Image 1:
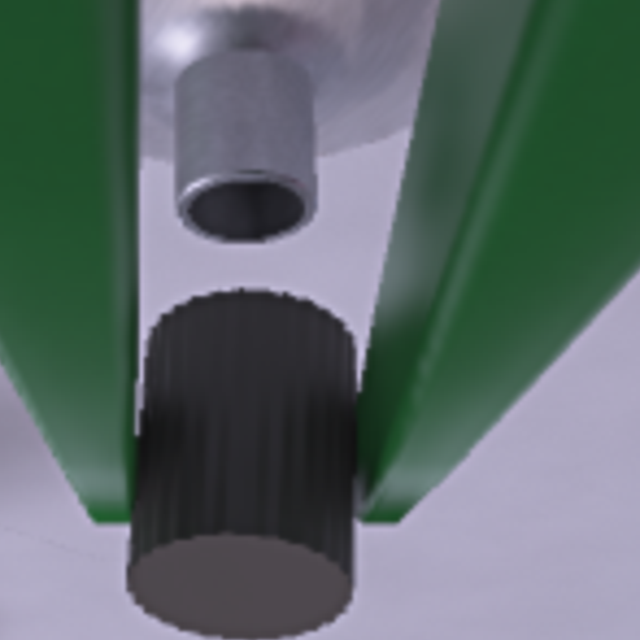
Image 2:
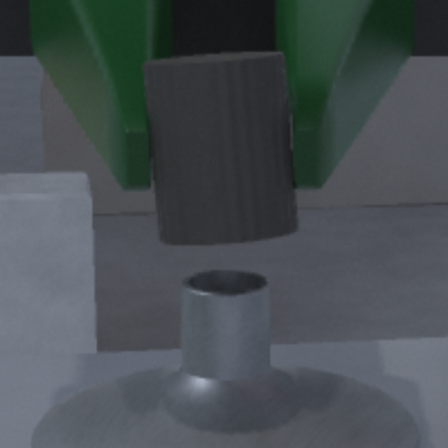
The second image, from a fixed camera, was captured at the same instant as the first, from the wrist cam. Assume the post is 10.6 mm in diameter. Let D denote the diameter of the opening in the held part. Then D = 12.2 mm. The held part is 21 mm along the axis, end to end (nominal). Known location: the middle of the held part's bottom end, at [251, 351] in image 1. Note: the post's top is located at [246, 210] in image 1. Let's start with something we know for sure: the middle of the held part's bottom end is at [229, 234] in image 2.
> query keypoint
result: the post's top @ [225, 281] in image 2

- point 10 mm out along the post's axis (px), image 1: [249, 329]
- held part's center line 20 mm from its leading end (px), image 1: [239, 582]
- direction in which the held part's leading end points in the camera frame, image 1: [0.07, -0.85, 0.53]
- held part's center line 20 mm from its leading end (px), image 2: [213, 63]
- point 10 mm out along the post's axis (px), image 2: [223, 201]
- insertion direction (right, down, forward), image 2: [-0.03, 0.96, 0.29]
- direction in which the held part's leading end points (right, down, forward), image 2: [0.07, 0.98, 0.16]
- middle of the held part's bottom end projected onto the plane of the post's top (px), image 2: [230, 299]
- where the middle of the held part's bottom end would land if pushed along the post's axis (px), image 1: [248, 261]
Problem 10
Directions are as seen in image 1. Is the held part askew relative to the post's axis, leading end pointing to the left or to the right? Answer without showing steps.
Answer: right
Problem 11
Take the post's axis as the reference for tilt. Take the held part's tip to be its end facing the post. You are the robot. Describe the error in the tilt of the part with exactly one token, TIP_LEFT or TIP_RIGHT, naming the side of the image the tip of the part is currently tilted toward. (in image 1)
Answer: TIP_RIGHT
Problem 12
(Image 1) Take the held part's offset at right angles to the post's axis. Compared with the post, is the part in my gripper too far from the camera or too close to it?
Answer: It's too far from the camera.
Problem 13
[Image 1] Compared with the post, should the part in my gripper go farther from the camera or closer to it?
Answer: It should go closer to the camera.
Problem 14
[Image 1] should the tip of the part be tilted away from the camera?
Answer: no
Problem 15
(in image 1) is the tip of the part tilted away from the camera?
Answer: yes
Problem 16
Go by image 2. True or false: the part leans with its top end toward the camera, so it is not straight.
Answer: False
